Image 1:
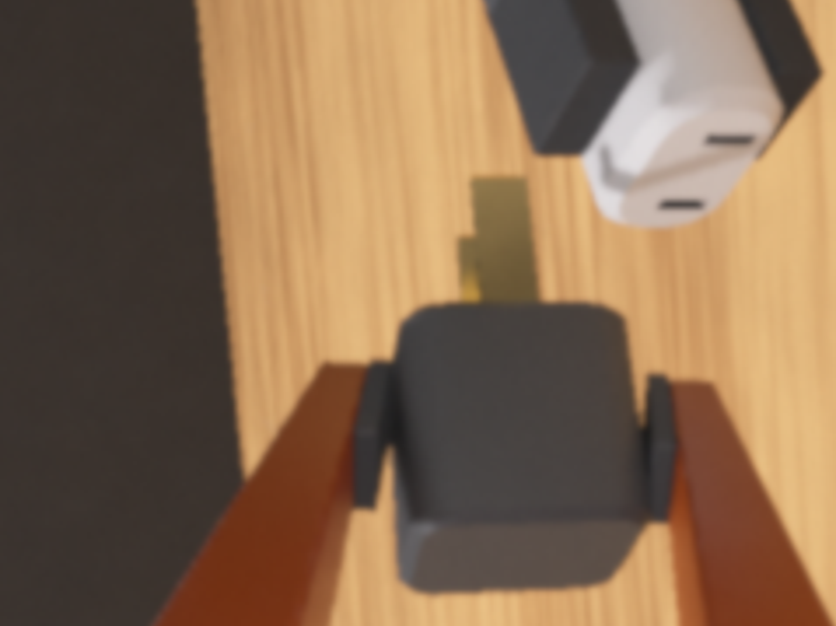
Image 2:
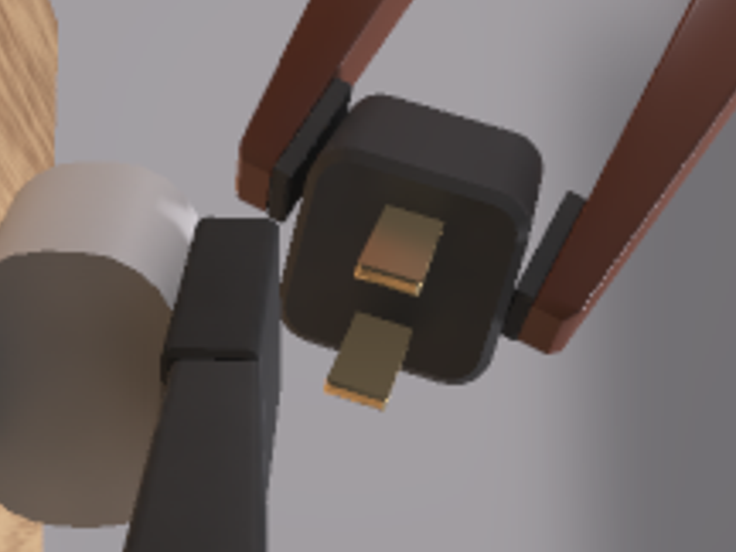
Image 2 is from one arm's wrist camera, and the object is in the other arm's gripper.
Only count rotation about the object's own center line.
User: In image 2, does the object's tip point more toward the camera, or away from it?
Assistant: toward
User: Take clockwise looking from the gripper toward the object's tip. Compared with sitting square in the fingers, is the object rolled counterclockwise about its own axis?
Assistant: no
